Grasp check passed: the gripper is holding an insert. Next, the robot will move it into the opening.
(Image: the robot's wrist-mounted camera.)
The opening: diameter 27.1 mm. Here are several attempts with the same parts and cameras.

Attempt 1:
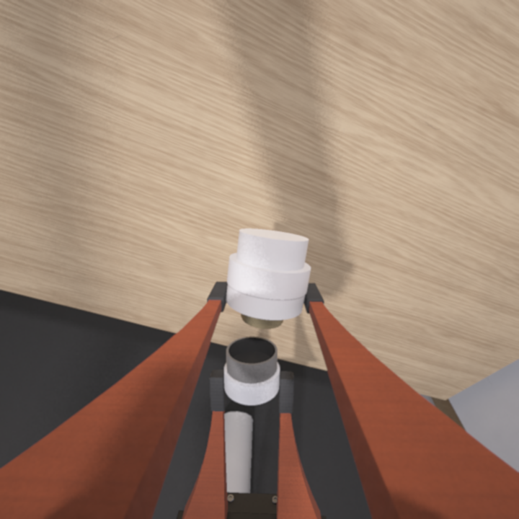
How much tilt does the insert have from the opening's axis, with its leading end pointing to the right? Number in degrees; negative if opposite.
-7
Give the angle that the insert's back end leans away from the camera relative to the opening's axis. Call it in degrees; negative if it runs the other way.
0
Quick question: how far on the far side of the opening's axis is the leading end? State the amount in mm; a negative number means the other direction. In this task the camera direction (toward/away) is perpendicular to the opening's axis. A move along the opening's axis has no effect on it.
-2
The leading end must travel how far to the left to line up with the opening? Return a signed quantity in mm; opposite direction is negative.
5
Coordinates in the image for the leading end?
[261, 318]
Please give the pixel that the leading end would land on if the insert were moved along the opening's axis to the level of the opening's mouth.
[261, 351]

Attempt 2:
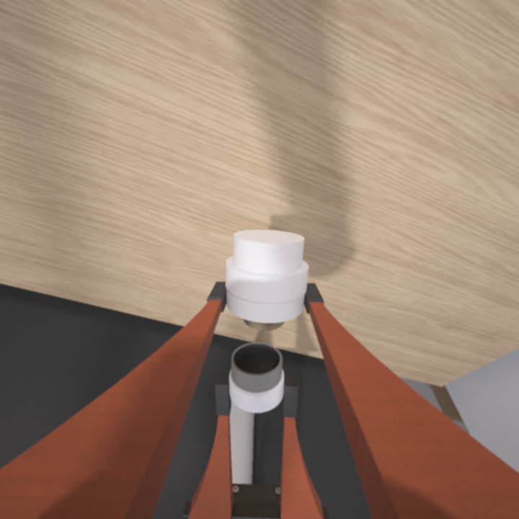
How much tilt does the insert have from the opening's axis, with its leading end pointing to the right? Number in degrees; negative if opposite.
-2
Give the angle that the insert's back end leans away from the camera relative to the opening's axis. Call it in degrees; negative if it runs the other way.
0
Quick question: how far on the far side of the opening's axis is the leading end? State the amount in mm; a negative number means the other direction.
0
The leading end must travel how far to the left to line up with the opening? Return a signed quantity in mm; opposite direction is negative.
4
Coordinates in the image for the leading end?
[263, 319]
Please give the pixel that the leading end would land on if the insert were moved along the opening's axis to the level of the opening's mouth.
[263, 357]

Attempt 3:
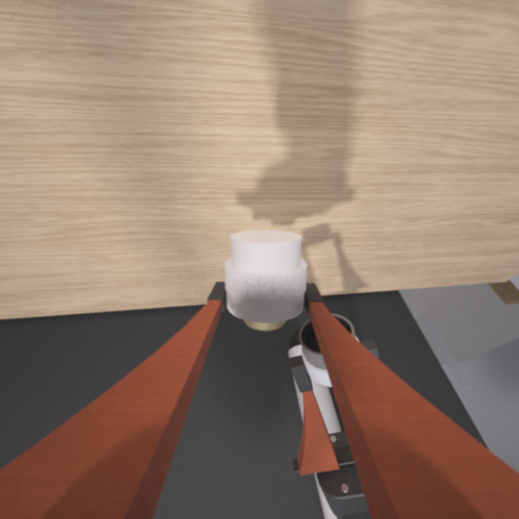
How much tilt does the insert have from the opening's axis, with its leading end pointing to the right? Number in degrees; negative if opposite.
-19
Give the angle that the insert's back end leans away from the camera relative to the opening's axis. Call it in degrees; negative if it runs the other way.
10
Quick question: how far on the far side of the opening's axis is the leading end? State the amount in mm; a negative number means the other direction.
10
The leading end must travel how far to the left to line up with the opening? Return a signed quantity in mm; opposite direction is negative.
-29
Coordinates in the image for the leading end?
[264, 319]
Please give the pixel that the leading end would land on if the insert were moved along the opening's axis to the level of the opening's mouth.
[272, 336]

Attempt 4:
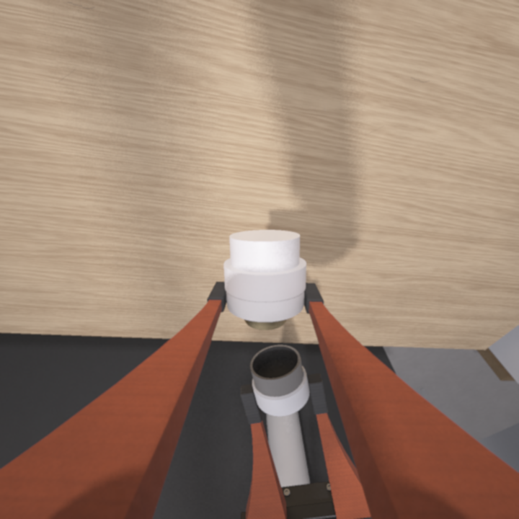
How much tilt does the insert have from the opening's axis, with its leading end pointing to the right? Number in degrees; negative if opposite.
-11
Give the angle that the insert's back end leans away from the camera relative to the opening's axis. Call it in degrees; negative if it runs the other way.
0
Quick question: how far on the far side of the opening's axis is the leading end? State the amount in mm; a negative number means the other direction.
1
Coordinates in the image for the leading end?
[265, 319]
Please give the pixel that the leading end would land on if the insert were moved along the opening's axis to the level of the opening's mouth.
[274, 359]
